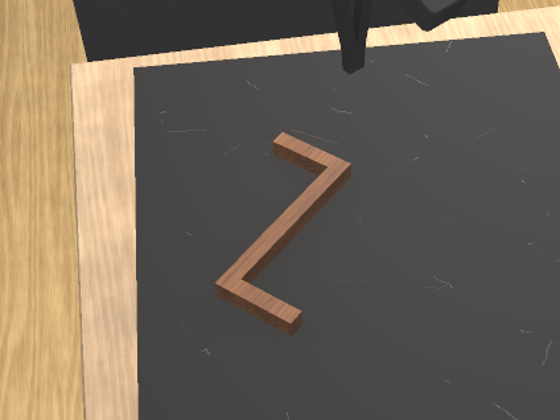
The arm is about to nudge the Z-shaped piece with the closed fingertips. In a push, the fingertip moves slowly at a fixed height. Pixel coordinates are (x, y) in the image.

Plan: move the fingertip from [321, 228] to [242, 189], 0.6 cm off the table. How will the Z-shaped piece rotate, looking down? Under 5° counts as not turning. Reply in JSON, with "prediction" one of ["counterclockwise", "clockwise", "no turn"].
{"prediction": "counterclockwise"}

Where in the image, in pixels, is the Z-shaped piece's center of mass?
[286, 227]

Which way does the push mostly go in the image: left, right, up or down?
left
